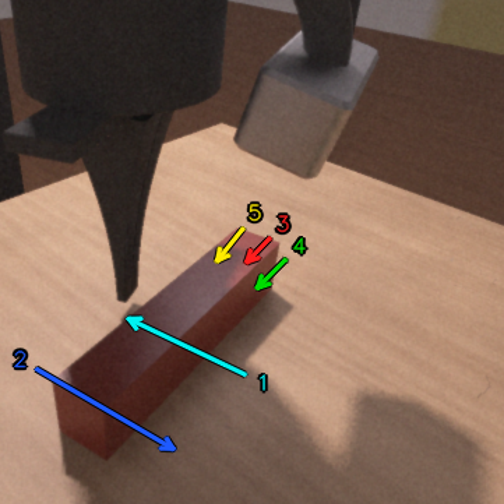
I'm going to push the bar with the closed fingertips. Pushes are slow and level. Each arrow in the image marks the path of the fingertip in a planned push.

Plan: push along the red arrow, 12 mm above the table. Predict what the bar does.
It slides along with almost no turn.
